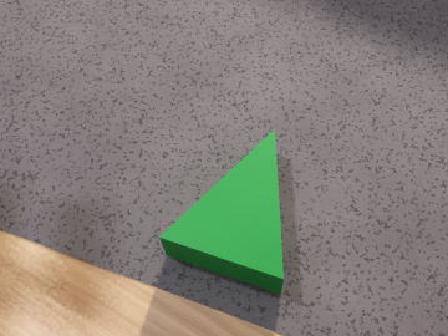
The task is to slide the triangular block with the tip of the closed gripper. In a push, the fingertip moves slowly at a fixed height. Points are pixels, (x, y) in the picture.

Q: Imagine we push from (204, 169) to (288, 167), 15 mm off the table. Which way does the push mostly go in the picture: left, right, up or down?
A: right

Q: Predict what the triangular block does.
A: It slides, and turns clockwise by about 30° (seen from above).
